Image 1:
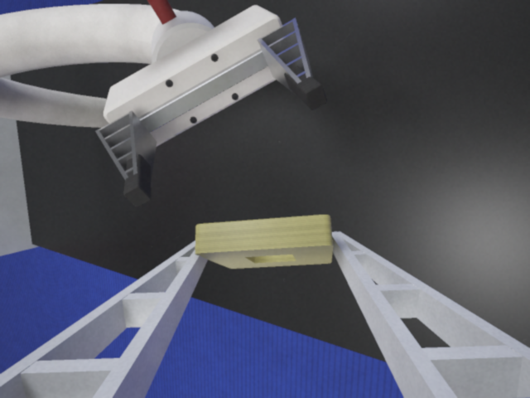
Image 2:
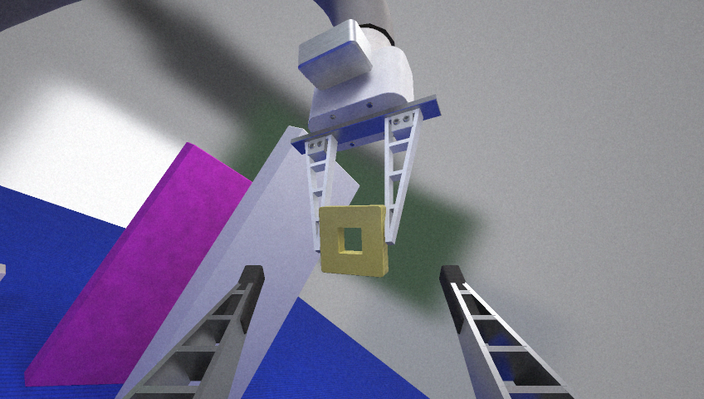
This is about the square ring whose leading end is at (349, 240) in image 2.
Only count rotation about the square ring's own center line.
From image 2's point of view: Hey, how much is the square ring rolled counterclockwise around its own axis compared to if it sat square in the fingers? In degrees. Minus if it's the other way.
-8
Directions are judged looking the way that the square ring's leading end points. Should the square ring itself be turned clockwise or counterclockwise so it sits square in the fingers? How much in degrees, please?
clockwise, 8°
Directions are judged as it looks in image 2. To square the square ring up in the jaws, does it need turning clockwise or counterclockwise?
counterclockwise
